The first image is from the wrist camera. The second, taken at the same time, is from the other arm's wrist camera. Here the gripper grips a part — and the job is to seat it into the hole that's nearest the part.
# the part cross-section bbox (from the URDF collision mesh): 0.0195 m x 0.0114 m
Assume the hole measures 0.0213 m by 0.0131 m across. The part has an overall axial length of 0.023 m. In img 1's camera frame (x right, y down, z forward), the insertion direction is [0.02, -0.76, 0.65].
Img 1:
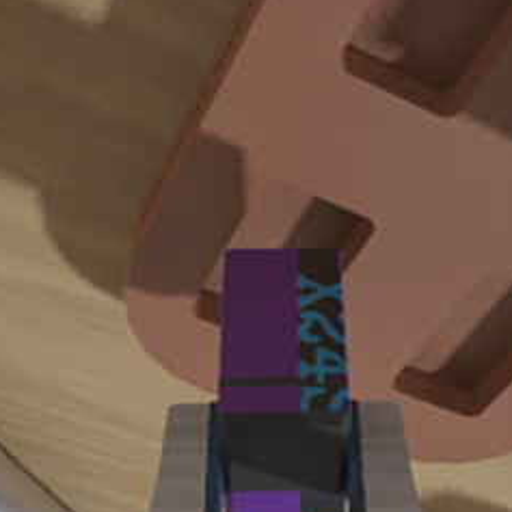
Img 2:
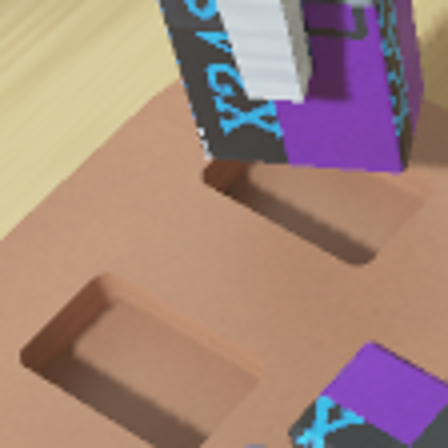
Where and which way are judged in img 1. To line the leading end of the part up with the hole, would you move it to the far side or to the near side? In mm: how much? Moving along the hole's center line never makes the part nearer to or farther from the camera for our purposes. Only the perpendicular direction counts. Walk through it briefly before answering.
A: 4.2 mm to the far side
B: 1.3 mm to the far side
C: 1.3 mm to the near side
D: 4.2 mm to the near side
Img 1: leading end at (282, 316), hole at (279, 270)
Img 2: leading end at (316, 126), hole at (317, 181)
Let g be the gap along the axis, d the offset away from img 1's camera, and s the offset to the right in img 1
s ≈ 0.5 mm
In img 1 it looks 4.7 mm out along the axis: 0.65 g + 0.76 d = 4.7
In img 2 it looks 1.0 mm across the axis (right is positive): -0.93 d - 0.36 s = 1.0
Solving: g = 8.7 mm, d = -1.3 mm
Final answer: B

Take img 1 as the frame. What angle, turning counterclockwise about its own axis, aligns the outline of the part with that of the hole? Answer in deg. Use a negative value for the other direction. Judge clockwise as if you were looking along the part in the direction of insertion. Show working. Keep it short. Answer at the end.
Across its leading end, its midline runs from (236, 316) to (329, 315)
Matched to the hole, that would run from (240, 300) to (323, 331)
So it's rolled about 27° counterclockwise
Final answer: -27

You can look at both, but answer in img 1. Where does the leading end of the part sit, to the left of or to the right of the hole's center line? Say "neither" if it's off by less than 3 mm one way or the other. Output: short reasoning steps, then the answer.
Leading end at (282, 316), hole at (279, 270)
Gap along the axis ≈ 8.7 mm
Pushed straight in, it lands at (283, 262)
Its miss has a component of 4.1 px right
Scale that way ≈ 9.13 px/mm
Offset = 4.1 / 9.13 = 0.4 mm
Final answer: neither
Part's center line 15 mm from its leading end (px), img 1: (284, 424)
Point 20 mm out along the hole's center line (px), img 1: (277, 404)
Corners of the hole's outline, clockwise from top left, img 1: (268, 175), (380, 223), (288, 351), (186, 314)
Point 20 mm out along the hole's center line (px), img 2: (287, 34)
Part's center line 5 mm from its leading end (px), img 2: (308, 90)
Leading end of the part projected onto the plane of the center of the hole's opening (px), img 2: (328, 186)
